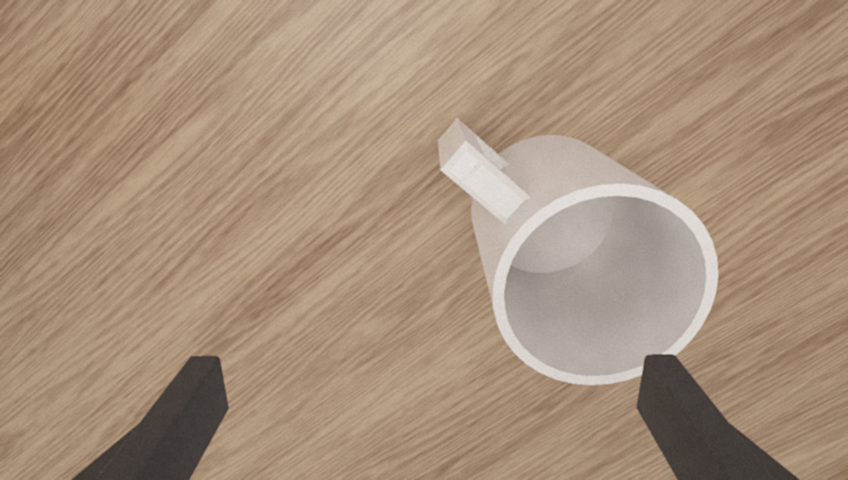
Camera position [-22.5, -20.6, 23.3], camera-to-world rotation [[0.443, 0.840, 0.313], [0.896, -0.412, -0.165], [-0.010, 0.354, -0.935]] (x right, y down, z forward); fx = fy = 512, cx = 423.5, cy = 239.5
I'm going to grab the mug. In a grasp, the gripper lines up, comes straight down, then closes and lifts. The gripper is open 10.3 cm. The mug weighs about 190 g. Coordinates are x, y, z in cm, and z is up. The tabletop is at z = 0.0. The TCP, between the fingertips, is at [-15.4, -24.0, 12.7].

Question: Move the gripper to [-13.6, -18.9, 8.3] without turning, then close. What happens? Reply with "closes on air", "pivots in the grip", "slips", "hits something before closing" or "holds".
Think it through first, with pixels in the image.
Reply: Open fingertips: [438, 285] and [757, 283]
Their height above the table: 8.3 cm
Way in: clear.
The fingers overlap it by 0.5 cm from their tips.
Width at the pads: 6.9 cm
Once gripped, the pads press on it head-on.
Weight: about 190 g
Center of mass: [553, 227], 0.7 cm horizontally from the middle of where it's gripped
The pads can hold that.
Answer: holds

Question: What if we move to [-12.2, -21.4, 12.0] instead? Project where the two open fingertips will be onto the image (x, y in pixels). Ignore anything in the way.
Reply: [380, 420] and [759, 419]

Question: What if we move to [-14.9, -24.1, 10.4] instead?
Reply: [262, 352] and [612, 350]

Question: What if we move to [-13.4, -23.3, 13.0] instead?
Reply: [287, 442] and [694, 442]

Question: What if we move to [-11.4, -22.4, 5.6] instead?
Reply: [382, 334] and [641, 333]
